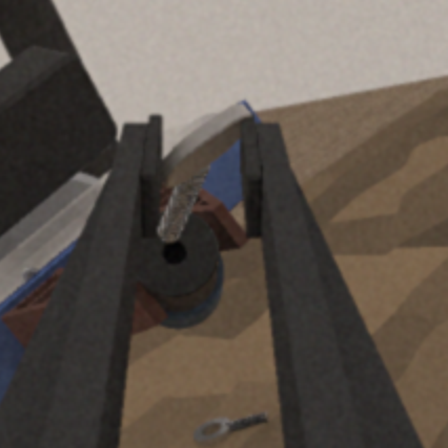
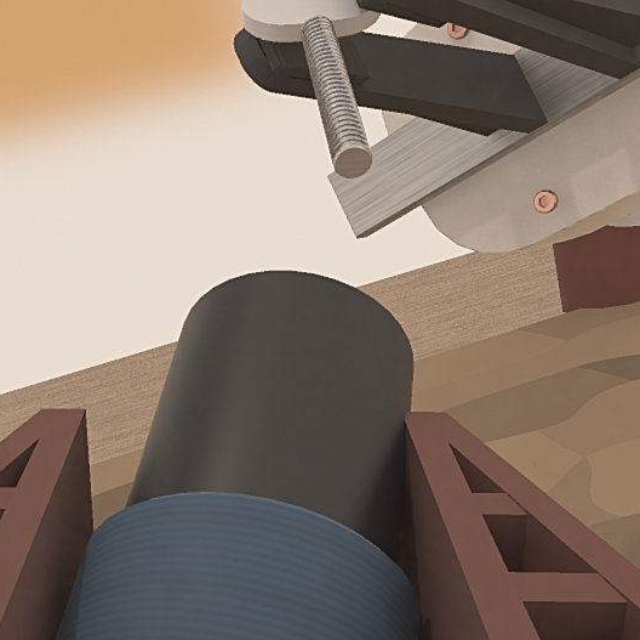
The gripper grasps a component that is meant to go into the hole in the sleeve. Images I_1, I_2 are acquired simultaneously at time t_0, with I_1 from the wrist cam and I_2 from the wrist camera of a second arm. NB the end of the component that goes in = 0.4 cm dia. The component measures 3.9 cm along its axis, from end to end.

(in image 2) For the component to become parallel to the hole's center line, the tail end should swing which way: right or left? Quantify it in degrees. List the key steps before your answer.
Leading end at (353, 163)
30 mm back along its center line: (314, 19)
If it were straight, that would be at (378, 16)
The difference has a component of 62.9 px left
At about 8.4 px/mm, that's 62.9 / 8.4 = 7.5 mm
Its tail end leans asin(7.5 / 30) = 14° that way, so its leading end points right
Final answer: right, 14 degrees
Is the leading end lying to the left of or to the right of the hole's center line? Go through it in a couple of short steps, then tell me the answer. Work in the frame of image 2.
Leading end at (353, 163), hole at (295, 355)
Gap along the axis ≈ 27.8 mm
Pushed straight in, it lands at (317, 371)
Its miss has a component of 24.1 px right
Scale that way ≈ 13.02 px/mm
Offset = 24.1 / 13.02 = 1.9 mm
Final answer: right
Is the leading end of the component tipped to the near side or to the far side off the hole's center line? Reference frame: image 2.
near side
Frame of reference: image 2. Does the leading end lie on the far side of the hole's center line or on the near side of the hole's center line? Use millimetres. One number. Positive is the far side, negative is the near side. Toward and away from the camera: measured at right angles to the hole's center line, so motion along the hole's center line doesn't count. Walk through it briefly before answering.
Image 2: leading end at (353, 163), hole at (295, 355)
Image 1: leading end at (169, 231), hole at (174, 252)
Let g be the gap along the axis, d the offset away from image 2's camera, and s the offset to the right in image 2
s ≈ 1.8 mm
In image 2 it looks 19.4 mm out along the axis: 0.73 g - 0.68 d + 0.01 s = 19.4
In image 1 it looks -0.5 mm across the axis (right is positive): 0.66 d - 0.75 s = -0.5
Solving: g = 27.8 mm, d = 1.3 mm
Final answer: 1.3
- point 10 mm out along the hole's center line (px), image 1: (173, 241)
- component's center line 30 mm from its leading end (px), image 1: (201, 154)
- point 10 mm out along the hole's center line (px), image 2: (312, 269)
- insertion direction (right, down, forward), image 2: [-0.20, 0.71, -0.67]
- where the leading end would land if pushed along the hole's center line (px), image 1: (173, 263)
